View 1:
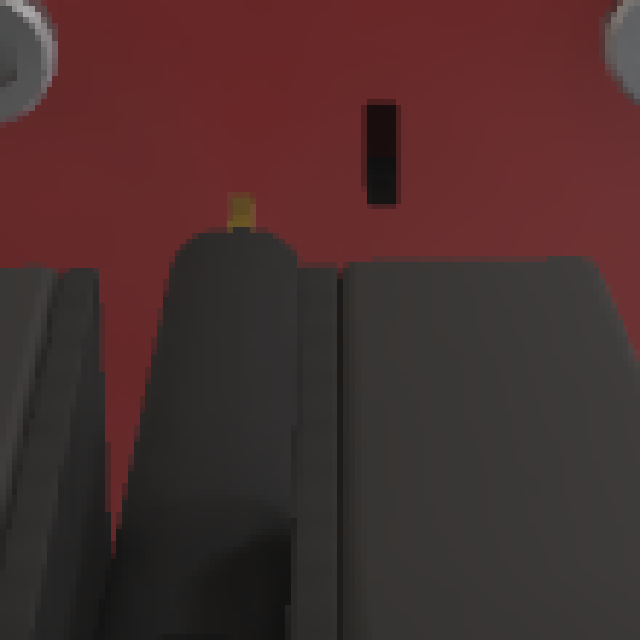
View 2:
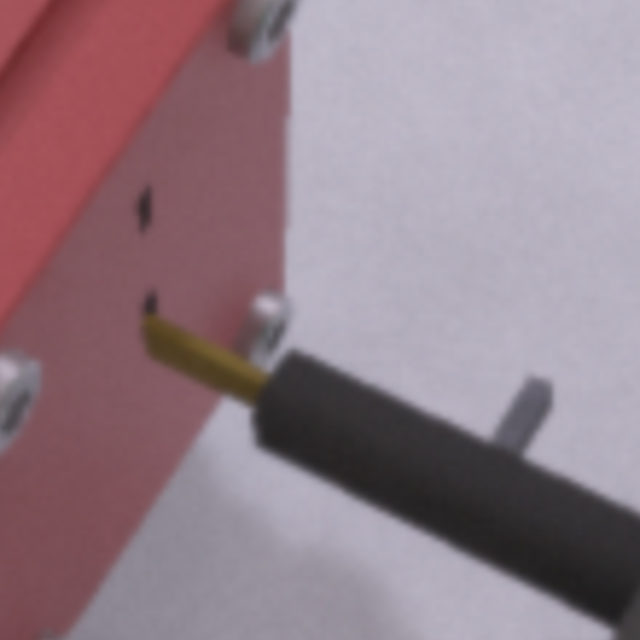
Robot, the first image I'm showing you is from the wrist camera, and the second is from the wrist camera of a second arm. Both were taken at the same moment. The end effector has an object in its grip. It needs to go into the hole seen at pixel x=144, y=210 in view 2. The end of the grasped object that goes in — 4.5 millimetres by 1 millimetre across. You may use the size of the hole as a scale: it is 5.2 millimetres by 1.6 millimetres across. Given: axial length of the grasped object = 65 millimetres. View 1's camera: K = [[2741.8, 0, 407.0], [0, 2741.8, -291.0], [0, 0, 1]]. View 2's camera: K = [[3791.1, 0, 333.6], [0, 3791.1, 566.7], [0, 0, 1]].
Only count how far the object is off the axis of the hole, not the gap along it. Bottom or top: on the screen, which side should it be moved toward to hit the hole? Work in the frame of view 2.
top
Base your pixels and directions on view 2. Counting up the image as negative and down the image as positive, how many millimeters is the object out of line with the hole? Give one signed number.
+6.9 mm
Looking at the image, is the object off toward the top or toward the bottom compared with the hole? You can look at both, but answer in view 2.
It's off toward the bottom of the image.
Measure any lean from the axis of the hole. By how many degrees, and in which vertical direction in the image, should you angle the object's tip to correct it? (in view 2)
2° up
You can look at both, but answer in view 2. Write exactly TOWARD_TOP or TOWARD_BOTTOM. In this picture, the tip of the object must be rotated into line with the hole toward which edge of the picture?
TOWARD_TOP
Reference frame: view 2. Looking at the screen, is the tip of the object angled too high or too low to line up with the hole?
Too low
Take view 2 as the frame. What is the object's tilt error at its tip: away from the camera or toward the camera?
The tip is off by 4° away from the camera.
